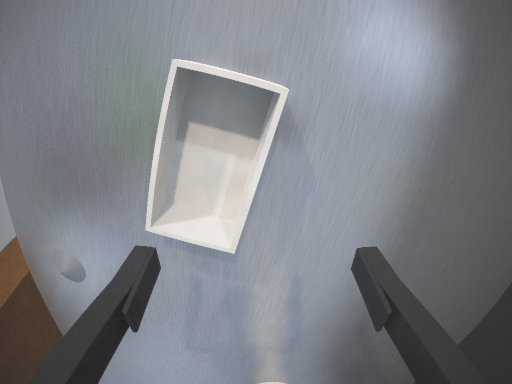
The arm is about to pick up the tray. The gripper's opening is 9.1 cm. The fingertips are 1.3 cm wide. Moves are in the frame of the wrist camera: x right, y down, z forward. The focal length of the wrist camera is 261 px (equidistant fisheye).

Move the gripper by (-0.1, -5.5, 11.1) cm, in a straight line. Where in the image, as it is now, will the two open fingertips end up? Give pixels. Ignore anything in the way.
(202, 164) and (306, 165)

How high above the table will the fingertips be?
-1.3 cm

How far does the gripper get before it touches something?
About 10.7 cm
